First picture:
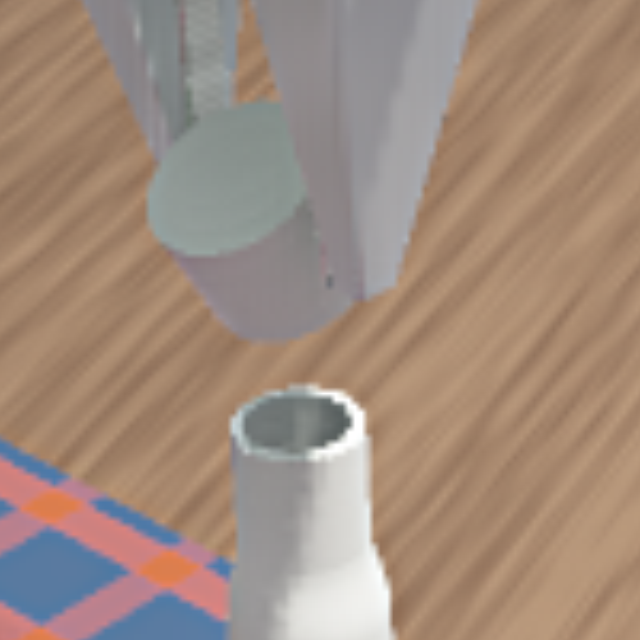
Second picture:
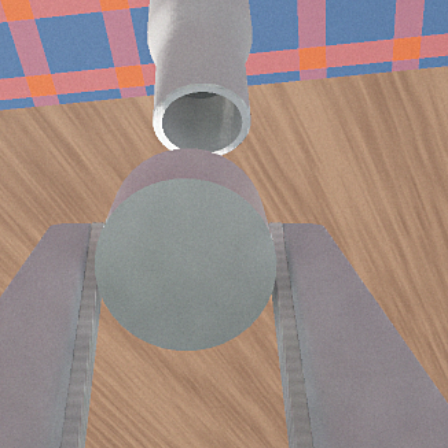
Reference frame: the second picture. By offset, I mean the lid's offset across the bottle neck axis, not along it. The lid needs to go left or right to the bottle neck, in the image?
Right
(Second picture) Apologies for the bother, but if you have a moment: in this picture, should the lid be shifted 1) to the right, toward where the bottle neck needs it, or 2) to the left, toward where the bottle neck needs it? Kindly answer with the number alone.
1
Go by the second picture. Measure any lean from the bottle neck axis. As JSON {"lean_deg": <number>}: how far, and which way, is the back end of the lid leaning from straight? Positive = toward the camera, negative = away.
{"lean_deg": 30}
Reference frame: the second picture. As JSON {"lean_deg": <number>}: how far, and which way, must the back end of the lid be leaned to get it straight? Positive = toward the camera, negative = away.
{"lean_deg": -30}
